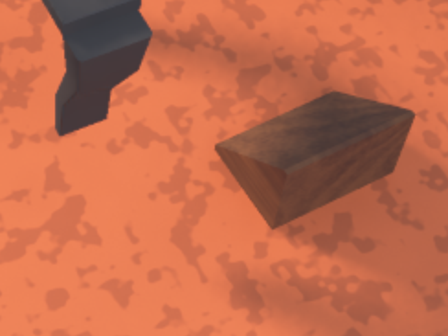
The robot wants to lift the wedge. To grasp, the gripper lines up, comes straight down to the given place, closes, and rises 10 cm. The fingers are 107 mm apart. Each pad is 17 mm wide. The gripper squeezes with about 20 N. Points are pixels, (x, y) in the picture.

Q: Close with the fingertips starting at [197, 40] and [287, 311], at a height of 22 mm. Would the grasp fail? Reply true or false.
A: true
